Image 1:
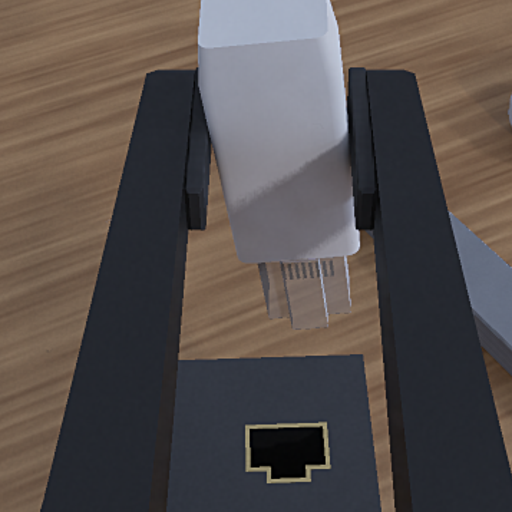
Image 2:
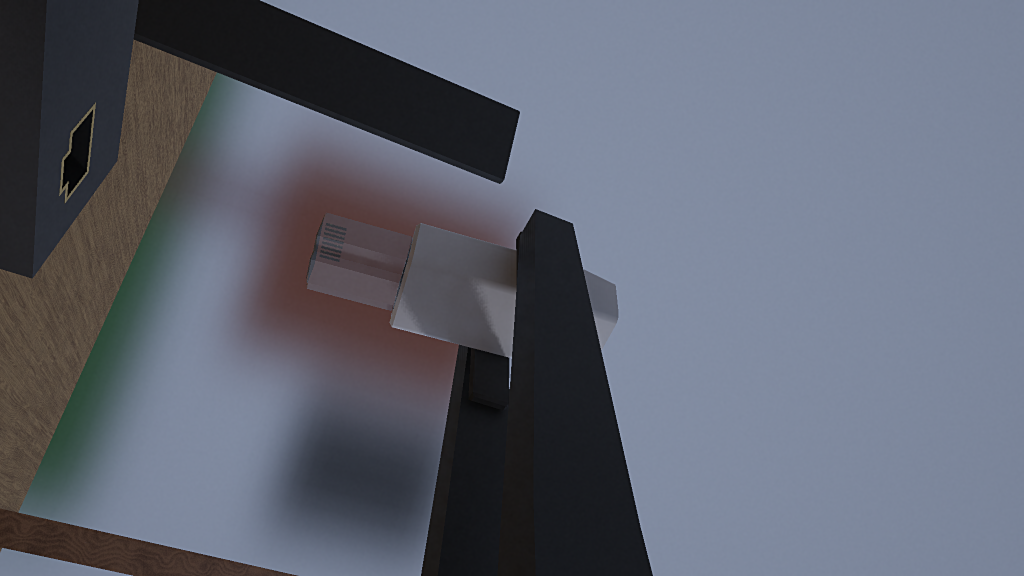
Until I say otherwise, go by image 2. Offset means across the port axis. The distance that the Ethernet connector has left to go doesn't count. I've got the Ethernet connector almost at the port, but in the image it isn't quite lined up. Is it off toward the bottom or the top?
bottom
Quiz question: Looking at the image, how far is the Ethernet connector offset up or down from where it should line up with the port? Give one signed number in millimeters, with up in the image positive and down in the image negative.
-2 mm
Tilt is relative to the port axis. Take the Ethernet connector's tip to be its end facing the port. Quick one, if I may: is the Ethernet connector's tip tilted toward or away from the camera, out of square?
Away
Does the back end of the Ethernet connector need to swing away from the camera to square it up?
Yes
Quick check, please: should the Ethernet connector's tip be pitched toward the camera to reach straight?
Yes
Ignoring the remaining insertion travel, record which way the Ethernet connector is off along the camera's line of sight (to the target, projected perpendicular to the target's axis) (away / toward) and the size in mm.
Away, 2 mm
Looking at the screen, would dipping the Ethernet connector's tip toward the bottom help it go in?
No
